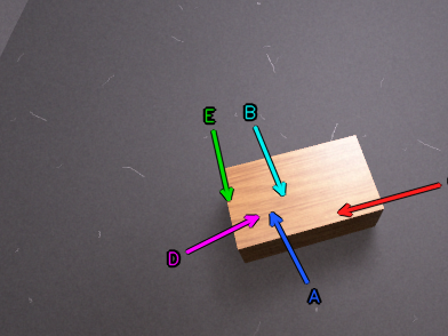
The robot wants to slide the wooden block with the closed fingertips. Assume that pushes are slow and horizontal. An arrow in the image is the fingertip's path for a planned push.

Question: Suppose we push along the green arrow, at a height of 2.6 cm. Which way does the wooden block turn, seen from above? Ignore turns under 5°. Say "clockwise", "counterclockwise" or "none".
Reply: counterclockwise
